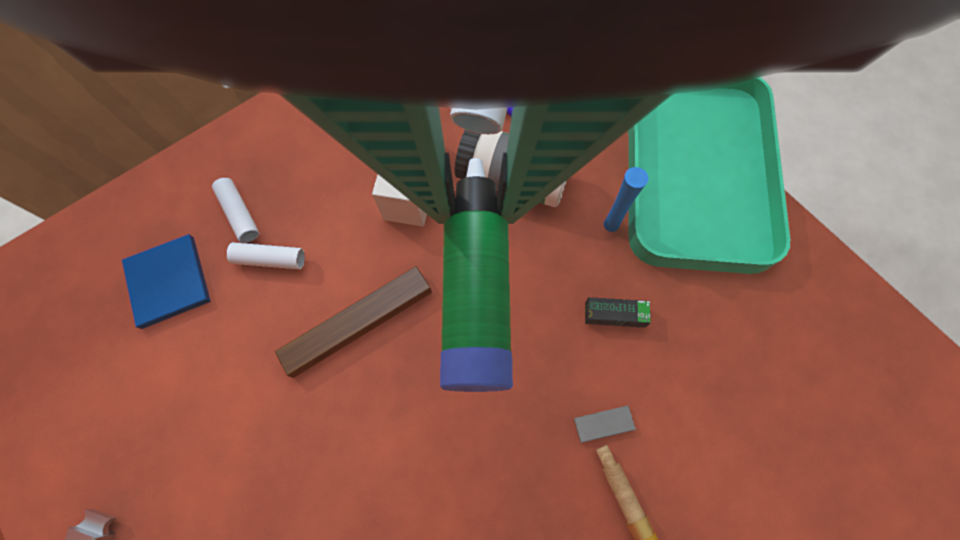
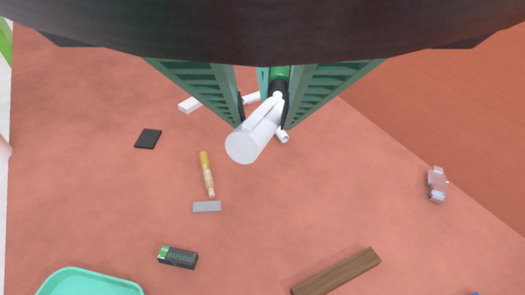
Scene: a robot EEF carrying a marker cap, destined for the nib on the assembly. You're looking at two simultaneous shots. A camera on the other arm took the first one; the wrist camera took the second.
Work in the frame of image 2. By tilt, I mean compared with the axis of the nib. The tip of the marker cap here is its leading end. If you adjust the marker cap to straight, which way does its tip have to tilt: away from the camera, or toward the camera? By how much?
Toward the camera, 13 degrees
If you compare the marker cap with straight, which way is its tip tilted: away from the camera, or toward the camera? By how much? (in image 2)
Away from the camera, 13 degrees
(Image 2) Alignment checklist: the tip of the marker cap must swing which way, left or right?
left
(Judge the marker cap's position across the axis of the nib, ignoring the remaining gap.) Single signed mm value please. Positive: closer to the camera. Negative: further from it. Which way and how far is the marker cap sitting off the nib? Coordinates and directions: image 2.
2.0
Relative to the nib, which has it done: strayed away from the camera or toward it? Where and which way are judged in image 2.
toward
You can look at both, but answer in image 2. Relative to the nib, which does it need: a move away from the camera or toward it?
away
